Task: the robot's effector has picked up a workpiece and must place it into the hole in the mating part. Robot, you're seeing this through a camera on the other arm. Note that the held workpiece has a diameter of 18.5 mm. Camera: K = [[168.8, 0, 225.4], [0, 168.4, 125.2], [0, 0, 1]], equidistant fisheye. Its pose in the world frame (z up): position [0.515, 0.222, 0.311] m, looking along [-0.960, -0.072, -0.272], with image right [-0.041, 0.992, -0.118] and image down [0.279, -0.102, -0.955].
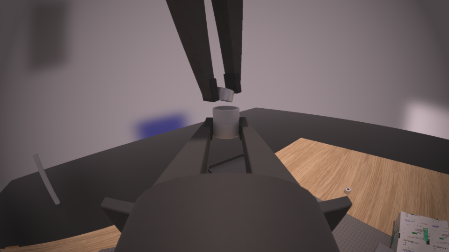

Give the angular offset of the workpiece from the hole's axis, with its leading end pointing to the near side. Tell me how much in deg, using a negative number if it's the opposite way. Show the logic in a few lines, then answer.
If it were straight, the workpiece would be seen about 82° from end-on
It's seen about 94° from end-on
Its rear end leans 94 - 82 = 12° to the far side, so its leading end points to the near side
Answer: 12
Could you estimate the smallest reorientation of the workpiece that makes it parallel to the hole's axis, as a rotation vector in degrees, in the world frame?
[11, 12, -2]
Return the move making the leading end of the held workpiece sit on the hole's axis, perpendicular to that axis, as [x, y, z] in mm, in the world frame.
[-2.6, 3.9, -0.5]
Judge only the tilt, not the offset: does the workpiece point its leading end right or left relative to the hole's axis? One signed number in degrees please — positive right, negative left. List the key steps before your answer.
Leading end at (221, 99)
10 mm back along its center line: (223, 88)
If it were straight, that would be at (221, 87)
The difference has a component of 2.5 px right
At about 1.23 px/mm, that's 2.5 / 1.23 = 2.0 mm
Its rear end leans asin(2.0 / 10) = 12° that way, so its leading end points left
Answer: -12
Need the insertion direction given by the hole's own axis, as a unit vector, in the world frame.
[0.00, -0.12, -0.99]
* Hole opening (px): (226, 107)
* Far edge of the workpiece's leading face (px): (220, 100)
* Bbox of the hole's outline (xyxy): [214, 105, 237, 110]
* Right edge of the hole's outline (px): (237, 107)
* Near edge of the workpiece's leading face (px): (221, 99)
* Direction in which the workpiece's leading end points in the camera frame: [-0.20, 0.98, 0.07]
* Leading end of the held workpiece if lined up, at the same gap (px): (226, 99)
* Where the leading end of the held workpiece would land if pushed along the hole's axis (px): (221, 108)
